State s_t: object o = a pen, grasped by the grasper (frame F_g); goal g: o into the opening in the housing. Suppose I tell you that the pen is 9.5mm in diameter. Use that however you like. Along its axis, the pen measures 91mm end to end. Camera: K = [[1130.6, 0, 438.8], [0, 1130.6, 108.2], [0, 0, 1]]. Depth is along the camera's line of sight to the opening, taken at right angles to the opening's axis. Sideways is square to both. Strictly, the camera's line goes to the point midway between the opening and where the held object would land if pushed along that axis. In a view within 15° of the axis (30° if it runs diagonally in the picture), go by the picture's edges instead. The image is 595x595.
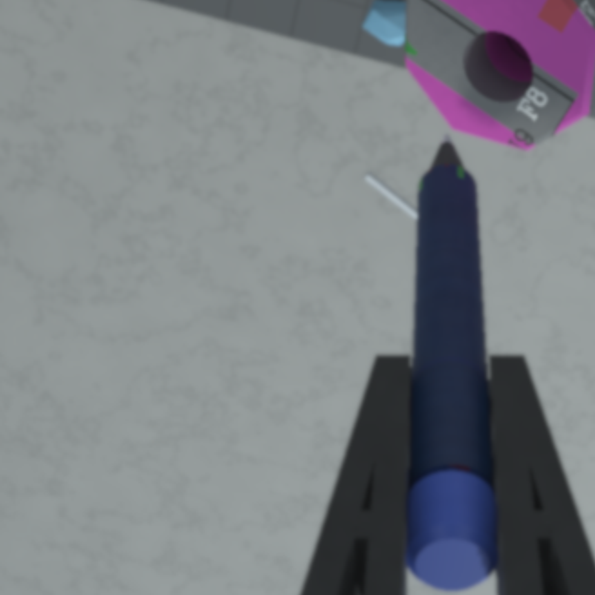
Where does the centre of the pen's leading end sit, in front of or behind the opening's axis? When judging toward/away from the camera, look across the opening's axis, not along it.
Behind
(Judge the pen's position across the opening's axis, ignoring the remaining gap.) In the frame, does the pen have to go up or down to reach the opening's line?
It has to go up in the frame.
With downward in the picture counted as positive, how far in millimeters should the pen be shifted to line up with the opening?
-2.6 mm
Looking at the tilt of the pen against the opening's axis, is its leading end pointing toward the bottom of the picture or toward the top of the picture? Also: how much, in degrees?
Up, 20°
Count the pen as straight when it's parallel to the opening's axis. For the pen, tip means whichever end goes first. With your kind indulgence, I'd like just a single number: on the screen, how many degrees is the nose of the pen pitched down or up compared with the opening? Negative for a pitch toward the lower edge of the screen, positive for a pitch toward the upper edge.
+20°
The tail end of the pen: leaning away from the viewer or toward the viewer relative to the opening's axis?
Toward
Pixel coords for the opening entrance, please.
[497, 67]
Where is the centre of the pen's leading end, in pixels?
[446, 136]
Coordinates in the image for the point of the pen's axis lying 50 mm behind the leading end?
[449, 313]
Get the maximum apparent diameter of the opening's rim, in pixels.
77 px
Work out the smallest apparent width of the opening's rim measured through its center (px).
64 px
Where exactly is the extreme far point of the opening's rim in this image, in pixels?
[475, 89]
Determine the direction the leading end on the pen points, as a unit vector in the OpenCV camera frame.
[0.00, -0.45, 0.89]
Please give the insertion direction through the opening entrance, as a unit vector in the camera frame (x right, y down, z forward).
[0.45, -0.41, 0.80]
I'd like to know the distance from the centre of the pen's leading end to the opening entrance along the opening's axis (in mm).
10.1 mm
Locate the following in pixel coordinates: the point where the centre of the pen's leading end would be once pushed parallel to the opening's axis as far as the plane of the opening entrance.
[471, 112]
